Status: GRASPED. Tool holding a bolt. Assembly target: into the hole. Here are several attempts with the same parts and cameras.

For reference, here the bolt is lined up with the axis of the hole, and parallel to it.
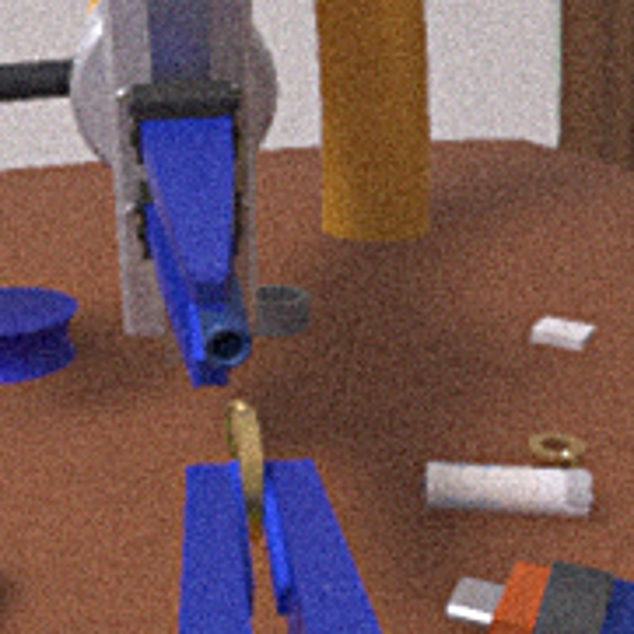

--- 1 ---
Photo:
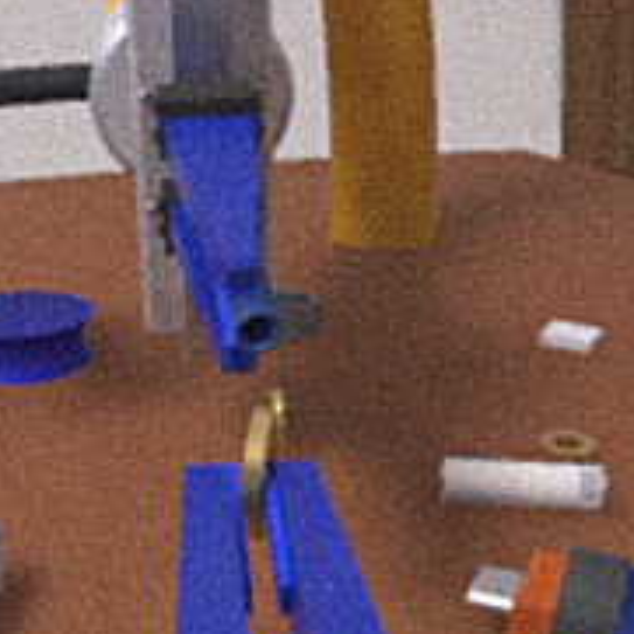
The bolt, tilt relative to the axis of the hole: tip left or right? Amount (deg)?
Right, 16°
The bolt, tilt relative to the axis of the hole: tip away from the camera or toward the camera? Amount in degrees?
Toward, 6°
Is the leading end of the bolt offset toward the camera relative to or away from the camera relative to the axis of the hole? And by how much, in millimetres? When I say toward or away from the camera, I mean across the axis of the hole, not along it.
Toward, 2.1 mm
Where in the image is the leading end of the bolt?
[276, 399]
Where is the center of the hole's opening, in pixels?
[258, 333]

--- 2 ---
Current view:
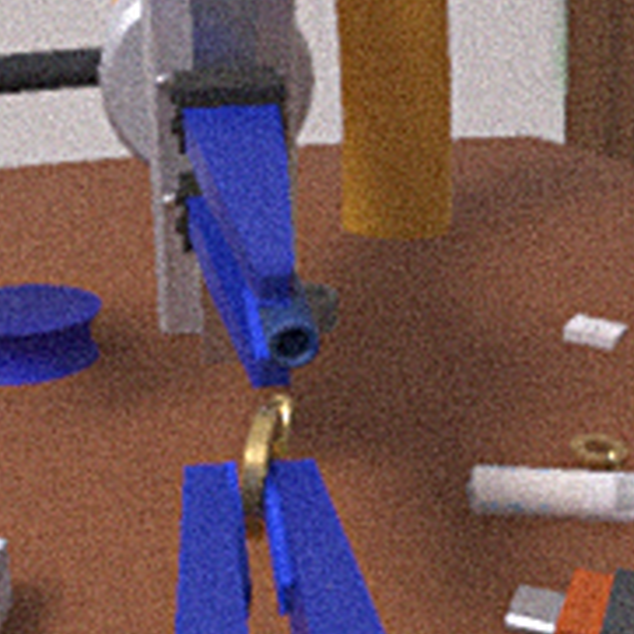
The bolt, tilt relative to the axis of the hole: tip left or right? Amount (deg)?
Right, 17°
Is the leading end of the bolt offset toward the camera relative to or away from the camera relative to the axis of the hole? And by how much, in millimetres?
Away, 4.1 mm
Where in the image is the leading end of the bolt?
[283, 408]
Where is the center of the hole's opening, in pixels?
[294, 346]
